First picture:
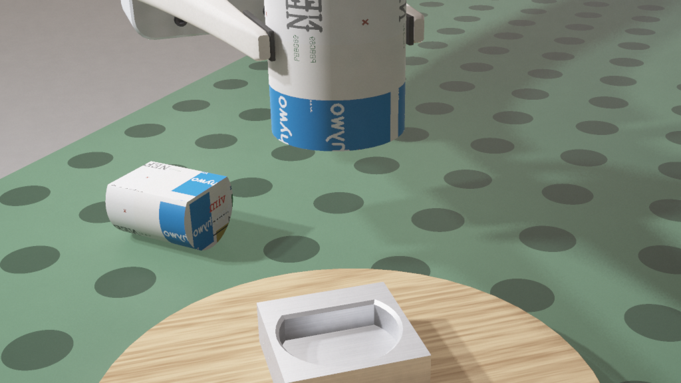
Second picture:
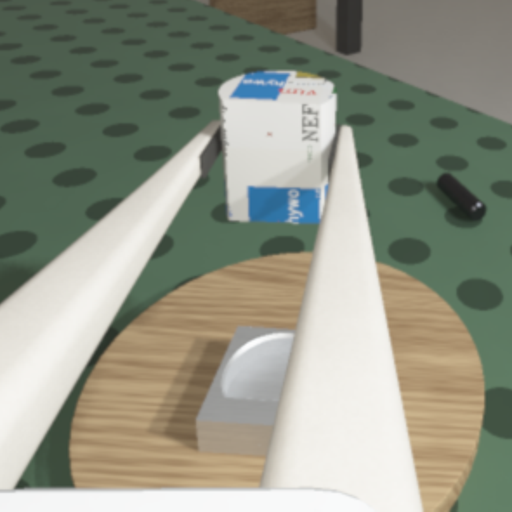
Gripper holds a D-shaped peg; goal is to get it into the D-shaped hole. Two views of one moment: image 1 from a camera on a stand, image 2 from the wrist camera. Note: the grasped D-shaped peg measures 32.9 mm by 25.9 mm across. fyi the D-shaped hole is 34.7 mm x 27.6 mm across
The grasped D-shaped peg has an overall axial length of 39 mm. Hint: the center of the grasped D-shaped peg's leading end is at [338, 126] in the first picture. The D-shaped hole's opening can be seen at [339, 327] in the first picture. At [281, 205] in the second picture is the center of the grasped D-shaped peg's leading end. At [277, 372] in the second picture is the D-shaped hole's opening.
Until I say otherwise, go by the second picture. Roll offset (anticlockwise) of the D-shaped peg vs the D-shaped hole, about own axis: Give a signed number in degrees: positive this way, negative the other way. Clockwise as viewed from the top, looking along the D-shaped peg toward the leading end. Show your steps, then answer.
Across its leading end, its midline runs from [228, 203] to [333, 206]
Matched to the D-shaped hole, that would run from [229, 201] to [332, 208]
So it's rolled about 4° anticlockwise
=> 4
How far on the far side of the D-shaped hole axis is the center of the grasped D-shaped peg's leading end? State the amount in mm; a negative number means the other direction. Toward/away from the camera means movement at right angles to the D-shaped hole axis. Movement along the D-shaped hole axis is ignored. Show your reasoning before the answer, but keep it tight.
The second picture: leading end at [281, 205], D-shaped hole at [277, 372]
The first picture: leading end at [338, 126], D-shaped hole at [339, 327]
Let g be the gap along the axis, d the offset away from the second picture's camera, and s the offset to the right in the second picture
s ≈ 2.4 mm
In the second picture it looks 48.2 mm out along the axis: 0.69 g + 0.72 d - 0.01 s = 48.2
In the first picture it looks 49.1 mm out along the axis: 0.83 g - 0.48 d - 0.28 s = 49.1
Solving: g = 63.5 mm, d = 6.1 mm
=> 6.1
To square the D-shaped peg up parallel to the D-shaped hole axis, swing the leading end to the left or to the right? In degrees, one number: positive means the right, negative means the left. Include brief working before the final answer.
Leading end at [281, 205]
30 mm back along its center line: [279, 118]
If it were straight, that would be at [279, 118]
The difference has a component of 0.0 px to the right
At about 3.48 px/mm, that's 0.0 / 3.48 = 0.0 mm
Its top leans asin(0.0 / 30) = 0° that way
=> 0
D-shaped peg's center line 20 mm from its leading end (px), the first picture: [336, 47]
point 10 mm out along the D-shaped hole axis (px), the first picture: [338, 297]
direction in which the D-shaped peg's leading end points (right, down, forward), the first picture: [0.02, 0.91, 0.42]
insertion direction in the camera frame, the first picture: [0.02, 0.91, 0.42]
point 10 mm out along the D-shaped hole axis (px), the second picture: [276, 350]
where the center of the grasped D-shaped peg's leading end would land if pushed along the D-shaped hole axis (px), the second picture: [284, 358]
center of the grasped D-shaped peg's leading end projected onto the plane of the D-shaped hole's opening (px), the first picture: [343, 340]
